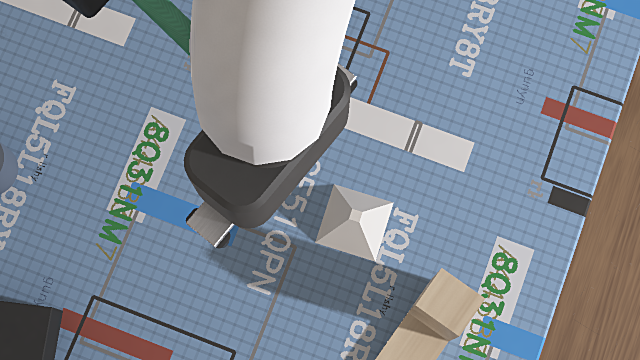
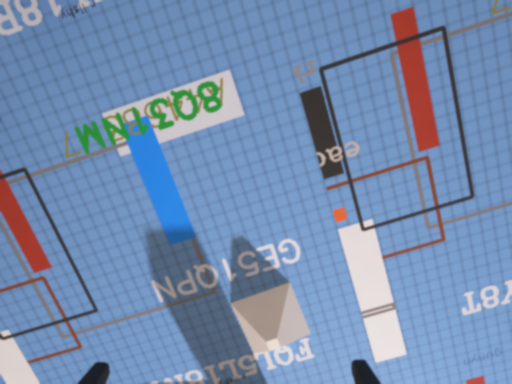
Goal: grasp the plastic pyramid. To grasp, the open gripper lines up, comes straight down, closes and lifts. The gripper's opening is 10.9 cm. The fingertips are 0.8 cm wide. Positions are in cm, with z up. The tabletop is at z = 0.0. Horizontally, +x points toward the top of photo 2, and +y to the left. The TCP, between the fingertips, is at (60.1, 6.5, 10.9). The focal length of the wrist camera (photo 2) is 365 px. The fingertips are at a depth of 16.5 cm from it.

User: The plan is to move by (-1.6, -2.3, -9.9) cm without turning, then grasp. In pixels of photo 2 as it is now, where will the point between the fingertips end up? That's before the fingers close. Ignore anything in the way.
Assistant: (270, 285)

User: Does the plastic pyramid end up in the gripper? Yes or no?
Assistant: No

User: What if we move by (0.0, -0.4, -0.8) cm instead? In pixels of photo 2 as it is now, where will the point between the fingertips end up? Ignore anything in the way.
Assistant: (239, 354)

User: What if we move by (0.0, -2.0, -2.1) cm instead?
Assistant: (272, 336)
